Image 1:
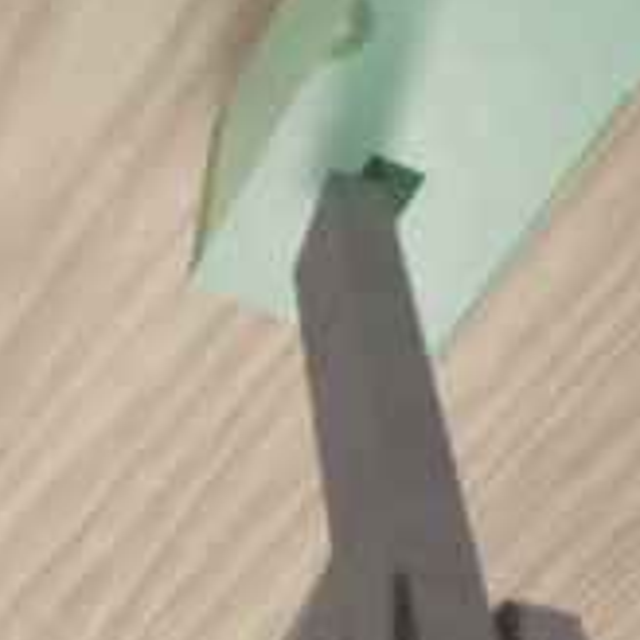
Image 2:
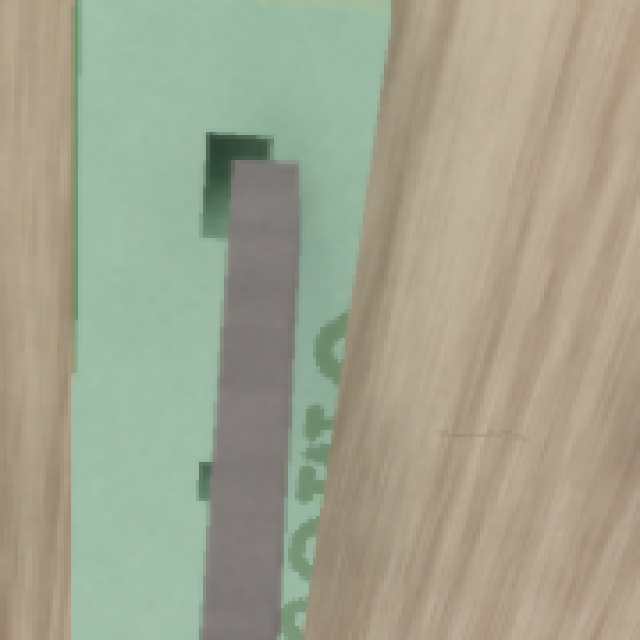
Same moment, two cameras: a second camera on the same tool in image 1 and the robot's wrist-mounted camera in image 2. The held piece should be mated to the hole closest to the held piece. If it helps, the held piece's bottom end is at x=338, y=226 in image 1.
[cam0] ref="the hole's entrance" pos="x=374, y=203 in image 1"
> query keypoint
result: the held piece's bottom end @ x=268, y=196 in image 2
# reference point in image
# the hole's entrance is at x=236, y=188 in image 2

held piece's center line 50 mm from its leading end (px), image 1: x=403, y=569
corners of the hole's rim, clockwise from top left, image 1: x=372, y=153, x=429, y=175, x=377, y=252, x=321, y=231
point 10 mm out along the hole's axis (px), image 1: x=368, y=285
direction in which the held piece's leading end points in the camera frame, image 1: [-0.16, -0.49, 0.86]
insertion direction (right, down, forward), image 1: [0.00, -0.73, 0.69]
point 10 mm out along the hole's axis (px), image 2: x=232, y=261
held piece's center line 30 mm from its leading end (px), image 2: x=248, y=526
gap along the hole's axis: 0.0028 m
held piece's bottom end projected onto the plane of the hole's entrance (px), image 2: x=268, y=176
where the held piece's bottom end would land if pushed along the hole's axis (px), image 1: x=340, y=204

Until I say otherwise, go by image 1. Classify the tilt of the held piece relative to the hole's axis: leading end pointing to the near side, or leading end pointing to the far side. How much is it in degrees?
far side, 17.7 degrees

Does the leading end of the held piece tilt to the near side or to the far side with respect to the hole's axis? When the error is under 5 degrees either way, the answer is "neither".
far side

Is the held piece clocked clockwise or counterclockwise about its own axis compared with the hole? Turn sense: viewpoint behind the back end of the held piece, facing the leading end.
counterclockwise

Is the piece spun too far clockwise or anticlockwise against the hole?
anticlockwise

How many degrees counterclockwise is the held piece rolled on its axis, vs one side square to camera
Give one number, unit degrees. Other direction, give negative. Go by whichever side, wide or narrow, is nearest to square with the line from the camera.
-28.1

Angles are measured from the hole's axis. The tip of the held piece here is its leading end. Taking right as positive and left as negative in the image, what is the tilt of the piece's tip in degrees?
-7.3°
